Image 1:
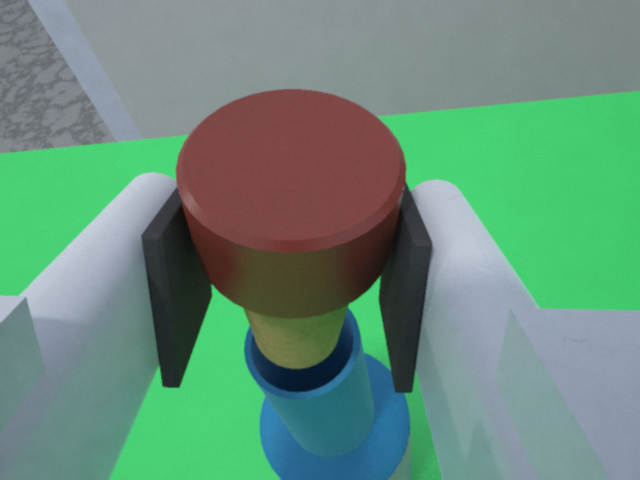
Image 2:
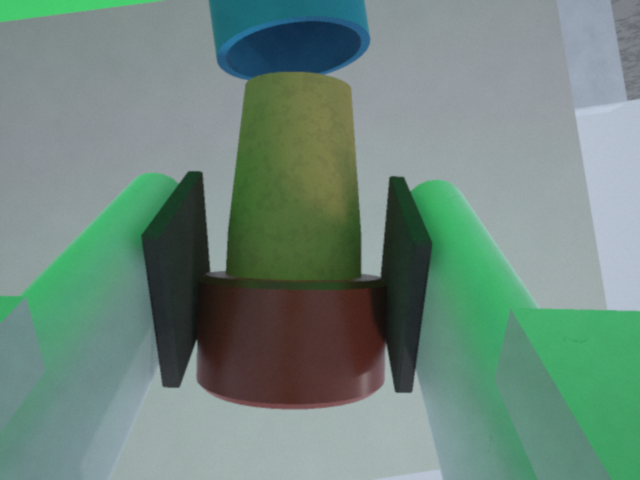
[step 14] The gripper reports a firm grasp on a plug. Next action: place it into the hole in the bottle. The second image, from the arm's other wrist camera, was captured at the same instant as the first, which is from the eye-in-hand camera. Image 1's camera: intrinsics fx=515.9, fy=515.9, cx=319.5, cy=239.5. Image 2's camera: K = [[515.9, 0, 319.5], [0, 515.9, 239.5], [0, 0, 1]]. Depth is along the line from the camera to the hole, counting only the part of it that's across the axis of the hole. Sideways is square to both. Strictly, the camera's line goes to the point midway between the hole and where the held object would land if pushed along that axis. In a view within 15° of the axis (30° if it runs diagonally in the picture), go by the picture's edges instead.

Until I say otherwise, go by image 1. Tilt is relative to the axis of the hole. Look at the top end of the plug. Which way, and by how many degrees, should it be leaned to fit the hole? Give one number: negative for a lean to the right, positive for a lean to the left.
+10°
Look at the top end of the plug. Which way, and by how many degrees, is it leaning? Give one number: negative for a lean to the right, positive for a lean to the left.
-10°
